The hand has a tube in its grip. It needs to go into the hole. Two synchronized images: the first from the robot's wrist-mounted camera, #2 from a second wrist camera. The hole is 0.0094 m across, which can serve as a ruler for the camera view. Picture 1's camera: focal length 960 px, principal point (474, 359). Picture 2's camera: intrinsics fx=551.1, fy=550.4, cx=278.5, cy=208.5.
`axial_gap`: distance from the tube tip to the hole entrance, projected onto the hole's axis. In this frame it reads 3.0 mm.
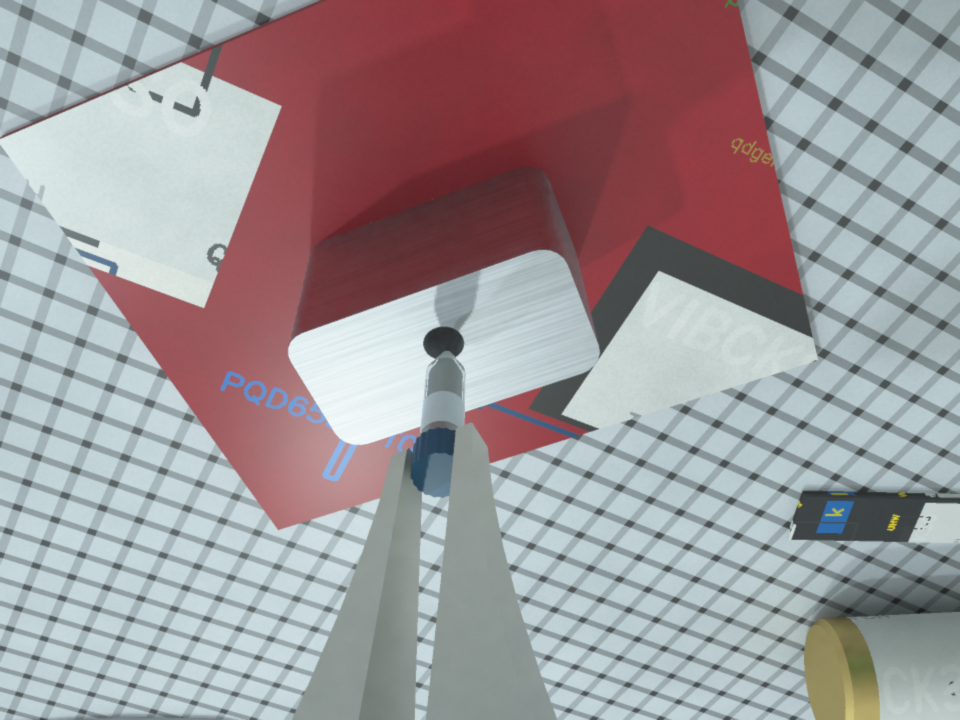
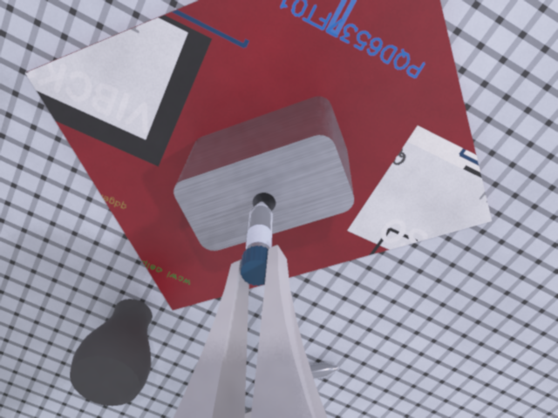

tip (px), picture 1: (447, 354)
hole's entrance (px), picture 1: (443, 343)
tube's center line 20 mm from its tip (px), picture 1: (443, 406)
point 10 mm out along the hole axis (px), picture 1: (443, 369)
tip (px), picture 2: (261, 204)
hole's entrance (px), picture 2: (264, 202)
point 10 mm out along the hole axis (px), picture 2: (262, 215)
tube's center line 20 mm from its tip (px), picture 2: (259, 233)
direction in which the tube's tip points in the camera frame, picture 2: [0.01, -0.54, 0.84]
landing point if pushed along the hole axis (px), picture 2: (262, 200)
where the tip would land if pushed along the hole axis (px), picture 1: (446, 347)
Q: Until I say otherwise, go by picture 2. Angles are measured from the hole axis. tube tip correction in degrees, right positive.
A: 3
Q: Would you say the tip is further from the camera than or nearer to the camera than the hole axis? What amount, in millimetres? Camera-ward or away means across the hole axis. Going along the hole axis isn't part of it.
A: 1 mm nearer
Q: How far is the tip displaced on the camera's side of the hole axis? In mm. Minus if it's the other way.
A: 1
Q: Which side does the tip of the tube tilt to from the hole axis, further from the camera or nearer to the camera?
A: nearer
